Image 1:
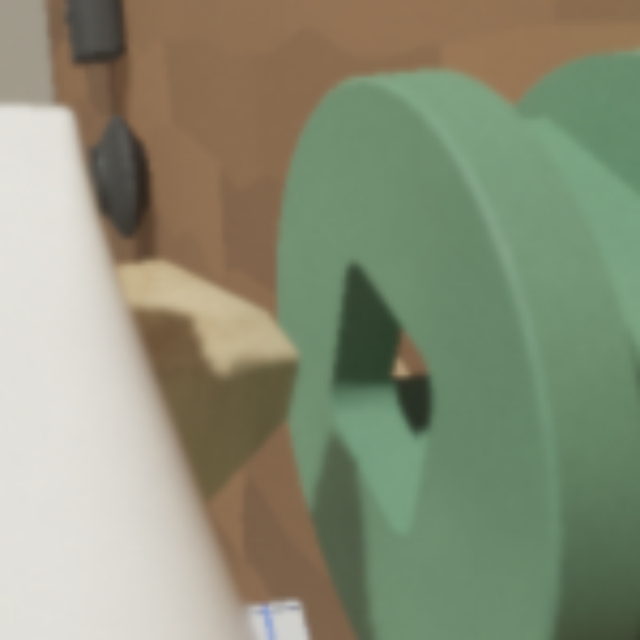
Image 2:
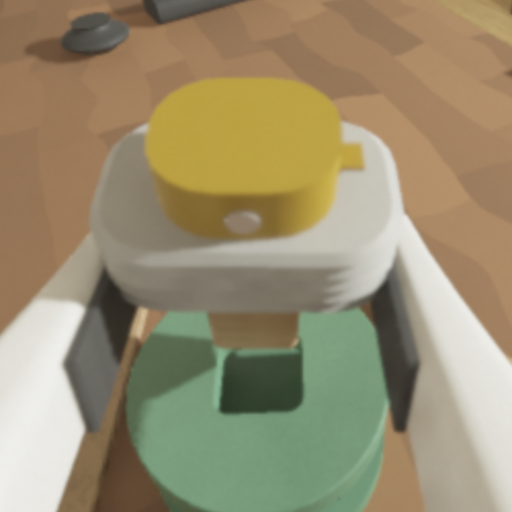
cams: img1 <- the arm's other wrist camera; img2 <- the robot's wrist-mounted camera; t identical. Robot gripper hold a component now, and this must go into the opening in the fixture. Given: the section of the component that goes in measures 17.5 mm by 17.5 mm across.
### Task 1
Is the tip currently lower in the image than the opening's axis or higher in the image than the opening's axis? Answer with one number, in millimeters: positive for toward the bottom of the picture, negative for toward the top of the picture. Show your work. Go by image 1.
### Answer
Tip at (274, 365), opening at (376, 395)
Gap along the axis ≈ 7.9 mm
Pushed straight in, it lands at (354, 355)
Its miss has a component of 41.9 px toward the top of the picture
Scale that way ≈ 10.74 px/mm
Offset = 41.9 / 10.74 = 3.9 mm
Answer: -3.9
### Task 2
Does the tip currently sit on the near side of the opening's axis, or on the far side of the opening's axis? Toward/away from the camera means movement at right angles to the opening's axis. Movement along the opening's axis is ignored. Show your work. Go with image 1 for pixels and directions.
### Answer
Image 1: tip at (274, 365), opening at (376, 395)
Image 2: tip at (257, 329), opening at (259, 370)
Let g be the gap along the axis, d the offset away from image 1's camera, and s the offset downward in image 1
s ≈ -3.9 mm
In image 1 it looks 8.8 mm out along the axis: 0.94 g + 0.35 d + 0.01 s = 8.8
In image 2 it looks 8.7 mm out along the axis: 0.52 g + 0.75 d - 0.42 s = 8.7
Solving: g = 7.9 mm, d = 3.9 mm
Answer: far side
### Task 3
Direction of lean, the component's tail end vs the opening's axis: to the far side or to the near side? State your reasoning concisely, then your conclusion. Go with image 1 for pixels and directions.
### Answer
Tip at (274, 365)
10 mm back along its center line: (176, 381)
If it were straight, that would be at (171, 377)
The difference has a component of 3.4 px to the near side
At about 1.99 px/mm, that's 3.4 / 1.99 = 1.7 mm
Its tail end leans asin(1.7 / 10) = 10° that way, so its tip points to the far side
Answer: near side
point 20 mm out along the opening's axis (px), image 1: (162, 421)
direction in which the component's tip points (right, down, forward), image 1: [0.96, -0.12, 0.26]
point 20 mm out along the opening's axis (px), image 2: (248, 318)
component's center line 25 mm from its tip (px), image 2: (254, 270)
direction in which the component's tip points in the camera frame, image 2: [-0.01, 0.66, 0.75]
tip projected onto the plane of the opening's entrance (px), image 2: (261, 349)
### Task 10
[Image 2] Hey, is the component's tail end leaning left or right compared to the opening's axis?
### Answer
right
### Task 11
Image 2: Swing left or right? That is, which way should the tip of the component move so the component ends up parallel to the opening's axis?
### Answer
right
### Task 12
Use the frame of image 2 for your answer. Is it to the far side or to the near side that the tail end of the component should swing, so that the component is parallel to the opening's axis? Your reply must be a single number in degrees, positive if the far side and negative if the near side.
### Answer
10
